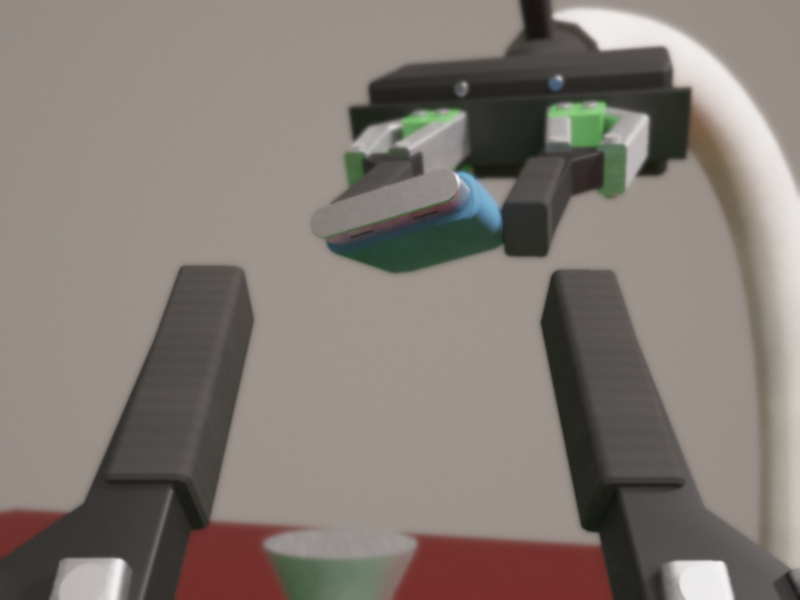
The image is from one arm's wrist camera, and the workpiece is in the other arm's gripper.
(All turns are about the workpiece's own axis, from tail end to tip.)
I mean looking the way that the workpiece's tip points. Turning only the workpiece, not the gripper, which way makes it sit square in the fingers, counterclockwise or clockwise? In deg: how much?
16.5° counterclockwise
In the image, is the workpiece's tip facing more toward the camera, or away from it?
toward
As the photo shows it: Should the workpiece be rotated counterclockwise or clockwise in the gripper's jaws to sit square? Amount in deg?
16.5° clockwise
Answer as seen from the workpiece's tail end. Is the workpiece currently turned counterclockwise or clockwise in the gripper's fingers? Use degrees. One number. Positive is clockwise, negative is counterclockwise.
+16.5
